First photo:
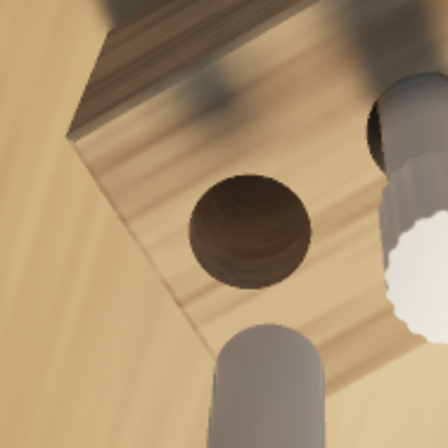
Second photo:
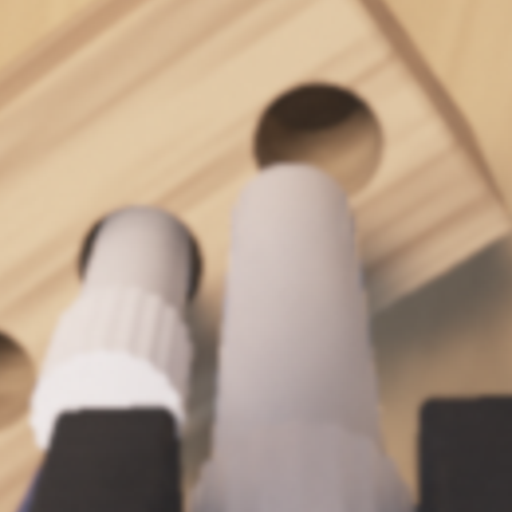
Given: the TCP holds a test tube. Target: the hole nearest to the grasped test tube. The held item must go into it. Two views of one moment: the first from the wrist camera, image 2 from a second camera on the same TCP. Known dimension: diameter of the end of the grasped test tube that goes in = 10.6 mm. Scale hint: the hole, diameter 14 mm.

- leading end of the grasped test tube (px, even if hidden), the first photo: (269, 369)
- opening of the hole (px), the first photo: (249, 232)
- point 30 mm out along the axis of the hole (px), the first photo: (239, 360)
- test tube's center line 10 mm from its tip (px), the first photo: (267, 423)
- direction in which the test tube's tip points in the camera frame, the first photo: [0.00, -0.20, 0.98]
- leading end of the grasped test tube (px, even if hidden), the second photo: (292, 218)
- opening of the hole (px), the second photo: (318, 144)
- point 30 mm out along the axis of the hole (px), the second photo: (327, 241)
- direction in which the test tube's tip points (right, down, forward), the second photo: [-0.01, -0.55, 0.84]
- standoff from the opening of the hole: 28 mm
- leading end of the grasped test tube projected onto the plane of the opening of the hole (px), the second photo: (289, 130)
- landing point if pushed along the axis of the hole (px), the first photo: (275, 246)
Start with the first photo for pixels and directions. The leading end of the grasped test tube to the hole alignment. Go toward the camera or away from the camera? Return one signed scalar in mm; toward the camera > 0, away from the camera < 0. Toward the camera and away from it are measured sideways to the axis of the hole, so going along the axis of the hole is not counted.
2
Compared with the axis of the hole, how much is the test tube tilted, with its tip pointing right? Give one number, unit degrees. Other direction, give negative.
0
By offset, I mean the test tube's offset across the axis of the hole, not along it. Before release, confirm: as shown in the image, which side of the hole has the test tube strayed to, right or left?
Right
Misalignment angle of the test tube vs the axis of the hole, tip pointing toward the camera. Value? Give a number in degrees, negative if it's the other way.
0
